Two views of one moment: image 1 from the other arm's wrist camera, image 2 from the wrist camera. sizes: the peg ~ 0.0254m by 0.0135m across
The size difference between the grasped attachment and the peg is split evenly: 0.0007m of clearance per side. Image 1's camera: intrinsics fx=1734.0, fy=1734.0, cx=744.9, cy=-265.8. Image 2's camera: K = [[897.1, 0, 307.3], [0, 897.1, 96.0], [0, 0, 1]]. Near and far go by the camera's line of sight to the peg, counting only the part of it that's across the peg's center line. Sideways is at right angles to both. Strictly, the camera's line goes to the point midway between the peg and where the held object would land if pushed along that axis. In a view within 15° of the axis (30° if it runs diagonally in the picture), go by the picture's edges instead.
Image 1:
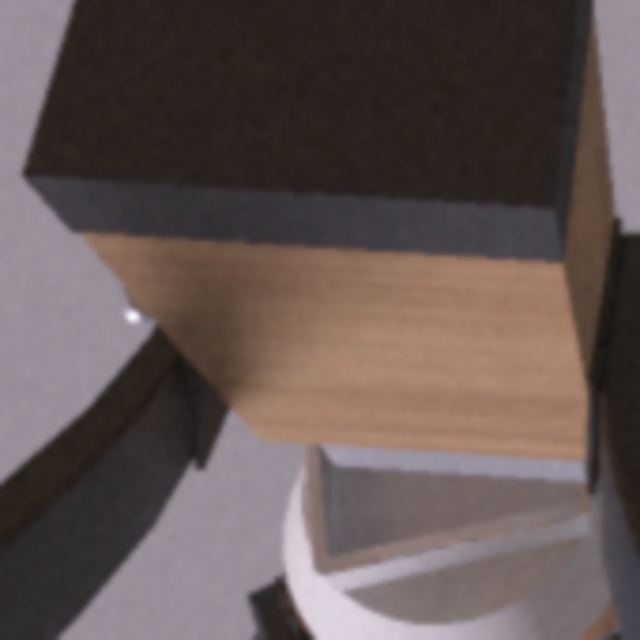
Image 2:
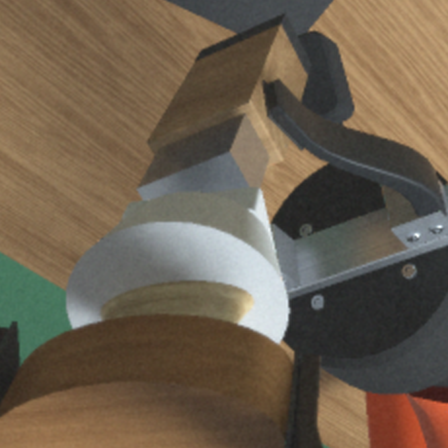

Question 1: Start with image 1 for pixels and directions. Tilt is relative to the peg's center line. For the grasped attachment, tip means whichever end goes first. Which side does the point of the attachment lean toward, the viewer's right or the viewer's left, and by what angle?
The viewer's right, 2°

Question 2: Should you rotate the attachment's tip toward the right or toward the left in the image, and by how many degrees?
Toward the left, 2°

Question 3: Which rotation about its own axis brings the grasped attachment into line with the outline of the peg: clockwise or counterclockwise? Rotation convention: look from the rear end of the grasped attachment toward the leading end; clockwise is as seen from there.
counterclockwise

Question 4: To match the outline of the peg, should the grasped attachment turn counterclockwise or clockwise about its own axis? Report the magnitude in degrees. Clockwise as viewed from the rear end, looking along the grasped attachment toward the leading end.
16° counterclockwise

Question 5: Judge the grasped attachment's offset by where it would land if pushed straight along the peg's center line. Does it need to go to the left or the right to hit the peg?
right

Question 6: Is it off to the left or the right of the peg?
left

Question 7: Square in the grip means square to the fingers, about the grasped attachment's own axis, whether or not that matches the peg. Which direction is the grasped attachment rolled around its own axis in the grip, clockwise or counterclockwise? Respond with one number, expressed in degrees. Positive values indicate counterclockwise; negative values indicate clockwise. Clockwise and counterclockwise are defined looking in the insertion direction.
14
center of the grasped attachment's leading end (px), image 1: (445, 457)
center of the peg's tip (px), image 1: (470, 403)
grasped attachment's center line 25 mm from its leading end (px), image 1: (463, 507)
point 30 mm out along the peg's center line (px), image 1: (497, 467)
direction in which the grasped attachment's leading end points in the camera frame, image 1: [0.05, -0.58, -0.81]
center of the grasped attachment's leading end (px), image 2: (202, 229)
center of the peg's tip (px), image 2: (196, 193)
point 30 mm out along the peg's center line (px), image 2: (164, 267)
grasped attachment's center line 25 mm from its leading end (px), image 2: (179, 299)
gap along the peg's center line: 14 mm
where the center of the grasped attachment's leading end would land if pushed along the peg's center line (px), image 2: (215, 196)
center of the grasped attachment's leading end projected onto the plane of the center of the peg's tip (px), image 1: (429, 425)
